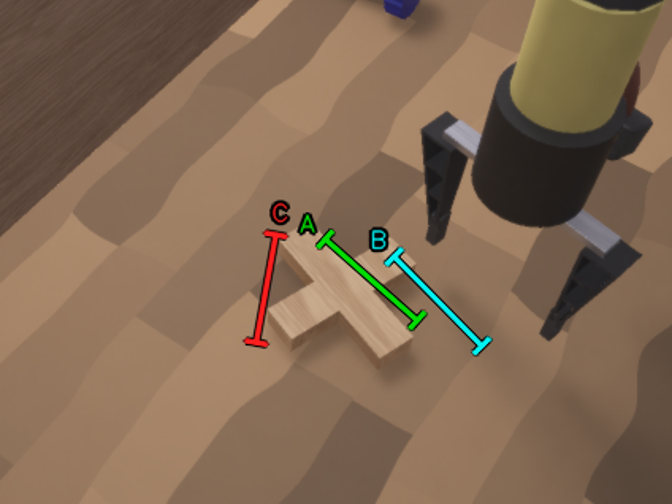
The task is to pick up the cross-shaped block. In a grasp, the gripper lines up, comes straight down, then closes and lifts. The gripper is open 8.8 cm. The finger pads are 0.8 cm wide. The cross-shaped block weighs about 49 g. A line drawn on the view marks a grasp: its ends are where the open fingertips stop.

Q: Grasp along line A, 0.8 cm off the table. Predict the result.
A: A finger hits the cross-shaped block on the way in.
